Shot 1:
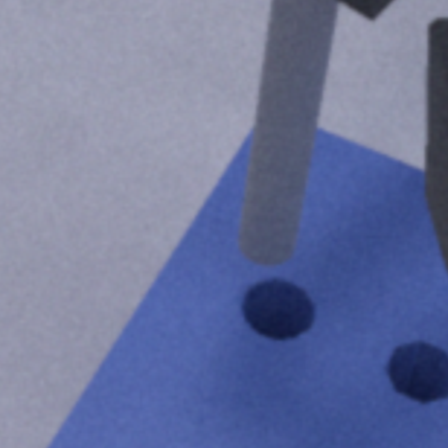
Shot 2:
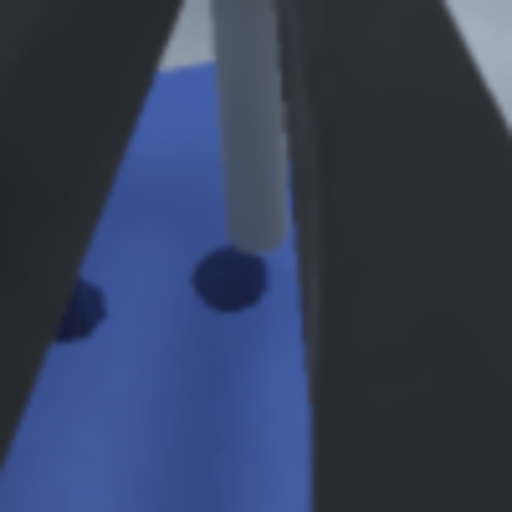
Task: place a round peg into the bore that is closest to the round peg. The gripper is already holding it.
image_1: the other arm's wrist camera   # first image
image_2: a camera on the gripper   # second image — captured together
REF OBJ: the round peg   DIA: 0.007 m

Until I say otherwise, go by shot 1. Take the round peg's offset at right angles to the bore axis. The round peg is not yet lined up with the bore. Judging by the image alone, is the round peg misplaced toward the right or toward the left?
Toward the left
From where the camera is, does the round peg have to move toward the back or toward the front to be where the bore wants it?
front
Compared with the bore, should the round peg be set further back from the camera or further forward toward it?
Further forward
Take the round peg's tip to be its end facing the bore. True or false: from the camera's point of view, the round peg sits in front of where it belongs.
False
